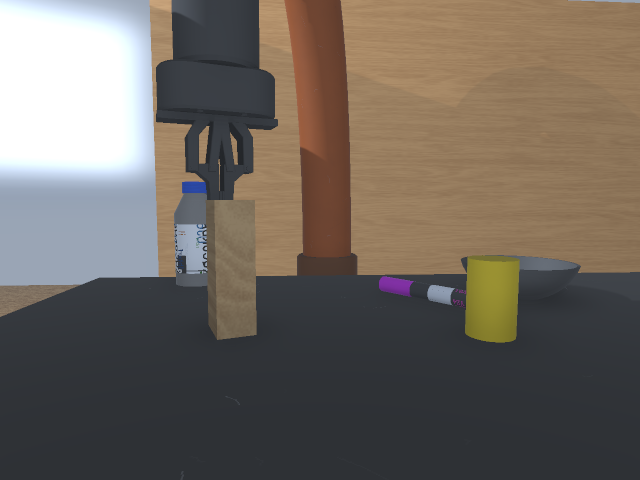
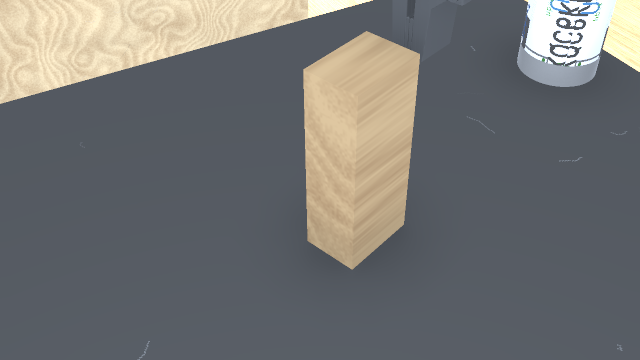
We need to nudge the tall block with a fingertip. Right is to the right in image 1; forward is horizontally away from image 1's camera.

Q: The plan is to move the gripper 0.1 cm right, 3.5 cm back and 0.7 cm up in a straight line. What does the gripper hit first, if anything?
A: The tall block
